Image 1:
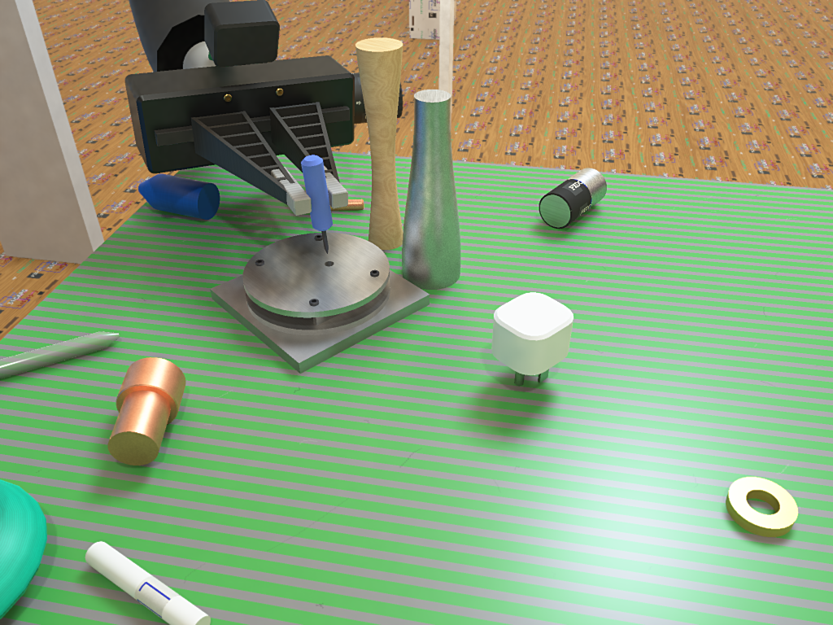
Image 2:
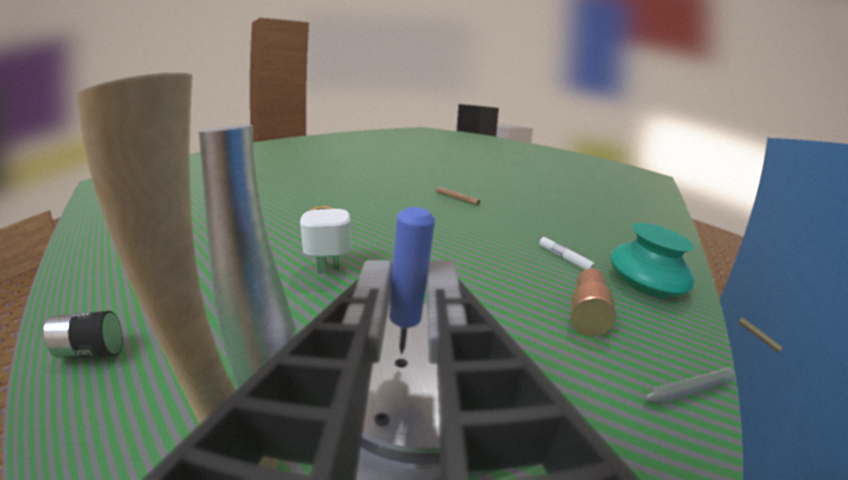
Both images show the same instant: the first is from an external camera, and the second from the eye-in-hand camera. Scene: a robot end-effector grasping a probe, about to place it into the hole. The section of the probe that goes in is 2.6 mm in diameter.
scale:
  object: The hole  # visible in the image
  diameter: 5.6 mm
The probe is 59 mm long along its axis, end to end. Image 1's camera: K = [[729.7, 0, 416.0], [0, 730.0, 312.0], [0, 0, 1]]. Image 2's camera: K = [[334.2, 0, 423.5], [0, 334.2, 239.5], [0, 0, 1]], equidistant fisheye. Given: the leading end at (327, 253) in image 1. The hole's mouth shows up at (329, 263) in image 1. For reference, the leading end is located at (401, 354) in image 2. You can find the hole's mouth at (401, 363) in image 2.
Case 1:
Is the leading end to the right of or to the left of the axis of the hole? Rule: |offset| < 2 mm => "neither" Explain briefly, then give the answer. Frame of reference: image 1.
Leading end at (327, 253), hole at (329, 263)
Gap along the axis ≈ 6.1 mm
Pushed straight in, it lands at (328, 262)
Its miss has a component of 0.8 px to the left
Scale that way ≈ 1.73 px/mm
Offset = 0.8 / 1.73 = 0.5 mm
Answer: neither
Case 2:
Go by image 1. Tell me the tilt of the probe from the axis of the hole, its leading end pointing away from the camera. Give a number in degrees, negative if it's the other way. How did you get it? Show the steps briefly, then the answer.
If it were straight, the probe would be seen about 59° from end-on
It's seen about 60° from end-on
Its back end leans 60 - 59 = 1° further from the camera, so its leading end points nearer to the camera
Answer: -1
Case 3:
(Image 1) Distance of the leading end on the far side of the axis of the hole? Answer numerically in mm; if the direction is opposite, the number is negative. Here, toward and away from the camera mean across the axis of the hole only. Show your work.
Image 1: leading end at (327, 253), hole at (329, 263)
Image 2: leading end at (401, 354), hole at (401, 363)
Let g be the gap along the axis, d the offset away from image 1's camera, and s the offset to the right in image 1
s ≈ -0.5 mm
In image 1 it looks 5.8 mm out along the axis: 0.85 g + 0.53 d = 5.8
In image 2 it looks 3.4 mm out along the axis: 0.71 g - 0.66 d + 0.26 s = 3.4
Solving: g = 6.1 mm, d = 1.2 mm
Answer: +1.2
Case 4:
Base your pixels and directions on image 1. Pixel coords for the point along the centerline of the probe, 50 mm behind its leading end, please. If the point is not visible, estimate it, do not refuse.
(314, 174)
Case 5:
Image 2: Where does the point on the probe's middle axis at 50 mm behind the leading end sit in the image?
(413, 239)
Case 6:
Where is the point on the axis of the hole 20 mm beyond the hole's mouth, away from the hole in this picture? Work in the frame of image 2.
(402, 325)
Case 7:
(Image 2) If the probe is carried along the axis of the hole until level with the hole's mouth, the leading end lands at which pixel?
(401, 365)
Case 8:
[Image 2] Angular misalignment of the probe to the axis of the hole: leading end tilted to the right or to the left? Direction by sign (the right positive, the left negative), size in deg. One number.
-3
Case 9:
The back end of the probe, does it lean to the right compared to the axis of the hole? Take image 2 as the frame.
Yes
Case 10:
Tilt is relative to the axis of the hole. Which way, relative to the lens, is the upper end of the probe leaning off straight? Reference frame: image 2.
Toward the lens
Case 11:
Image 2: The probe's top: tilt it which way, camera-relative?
Away from the camera.
